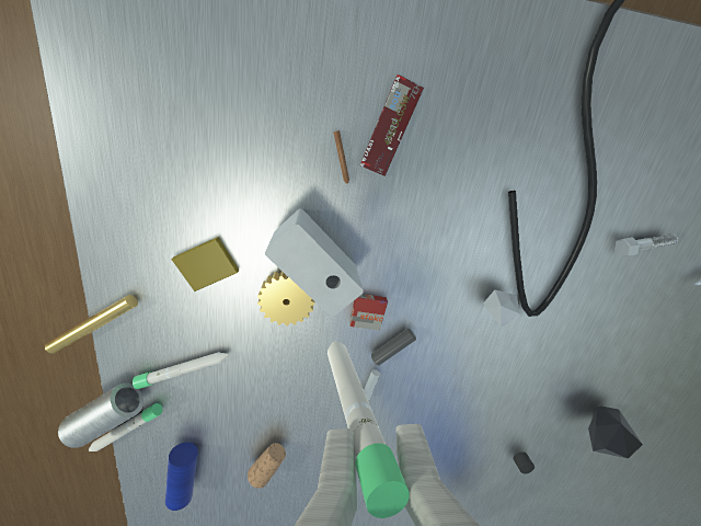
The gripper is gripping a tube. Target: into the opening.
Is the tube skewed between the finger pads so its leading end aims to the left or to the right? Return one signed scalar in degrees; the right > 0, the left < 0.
-13
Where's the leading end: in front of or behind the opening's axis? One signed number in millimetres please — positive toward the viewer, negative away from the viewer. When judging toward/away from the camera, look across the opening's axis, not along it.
-3.8
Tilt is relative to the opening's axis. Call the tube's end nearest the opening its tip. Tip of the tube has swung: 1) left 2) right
1
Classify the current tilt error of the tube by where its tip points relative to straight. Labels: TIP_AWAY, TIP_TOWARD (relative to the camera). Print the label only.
TIP_AWAY
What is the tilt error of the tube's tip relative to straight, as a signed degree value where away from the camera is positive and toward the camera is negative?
+8°
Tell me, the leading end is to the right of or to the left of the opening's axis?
left
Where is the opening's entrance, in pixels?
(333, 282)
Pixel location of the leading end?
(334, 343)
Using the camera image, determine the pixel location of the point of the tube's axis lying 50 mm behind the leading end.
(355, 404)
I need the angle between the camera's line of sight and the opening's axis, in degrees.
26°
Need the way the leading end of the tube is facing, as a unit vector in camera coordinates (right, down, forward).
[-0.21, -0.23, 0.95]
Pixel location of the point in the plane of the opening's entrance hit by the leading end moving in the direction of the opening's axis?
(330, 287)
